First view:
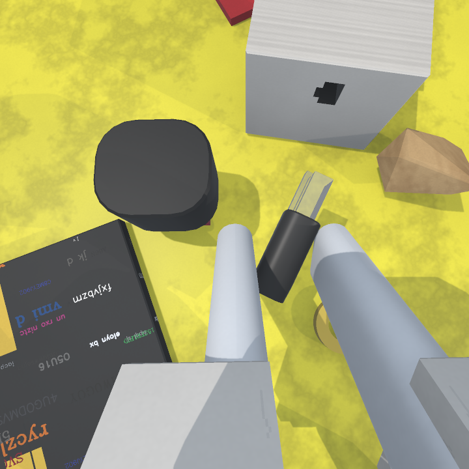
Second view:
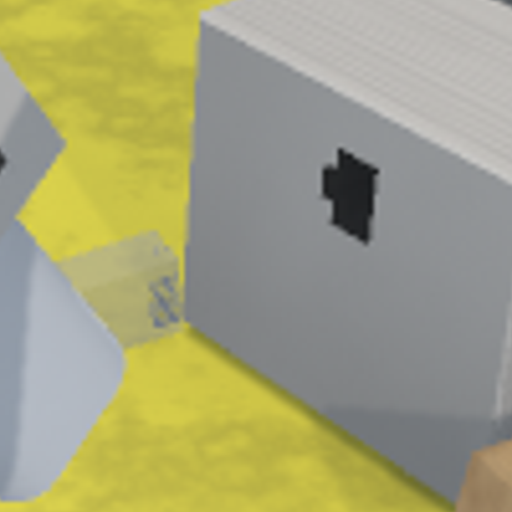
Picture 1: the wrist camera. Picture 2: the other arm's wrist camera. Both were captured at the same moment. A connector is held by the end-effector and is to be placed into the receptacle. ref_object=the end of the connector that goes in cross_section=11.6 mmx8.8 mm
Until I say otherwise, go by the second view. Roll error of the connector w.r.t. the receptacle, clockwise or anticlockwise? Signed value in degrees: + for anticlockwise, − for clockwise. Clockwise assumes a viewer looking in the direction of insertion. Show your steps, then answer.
Across its leading end, its midline runs from [167, 244] to [171, 315]
Matched to the receptacle, that would run from [166, 243] to [172, 316]
So it's rolled about 2° clockwise
=> -2
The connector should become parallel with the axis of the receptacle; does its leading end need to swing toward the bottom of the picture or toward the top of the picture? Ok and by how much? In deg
6° up
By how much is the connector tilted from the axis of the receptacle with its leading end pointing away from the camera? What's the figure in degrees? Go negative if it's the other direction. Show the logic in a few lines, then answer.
If it were straight, the connector would be seen about 55° from end-on
It's seen about 72° from end-on
Its back end leans 72 - 55 = 17° further from the camera, so its leading end points nearer to the camera
=> -17
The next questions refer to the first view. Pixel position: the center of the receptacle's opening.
[330, 94]
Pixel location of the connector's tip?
[320, 178]
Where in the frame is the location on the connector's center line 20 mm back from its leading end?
[295, 230]
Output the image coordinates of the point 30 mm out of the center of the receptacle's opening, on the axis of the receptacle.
[321, 171]
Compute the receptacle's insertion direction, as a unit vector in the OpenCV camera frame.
[0.15, -0.97, 0.17]
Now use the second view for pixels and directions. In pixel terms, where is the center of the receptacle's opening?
[354, 197]
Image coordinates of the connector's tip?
[169, 280]
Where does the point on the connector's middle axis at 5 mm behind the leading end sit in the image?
[133, 292]
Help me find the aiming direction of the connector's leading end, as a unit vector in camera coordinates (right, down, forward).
[0.94, -0.28, 0.22]
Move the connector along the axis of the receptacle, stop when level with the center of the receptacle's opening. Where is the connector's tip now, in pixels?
[354, 195]
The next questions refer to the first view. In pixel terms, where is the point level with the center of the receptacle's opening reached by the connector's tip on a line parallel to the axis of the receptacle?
[330, 93]
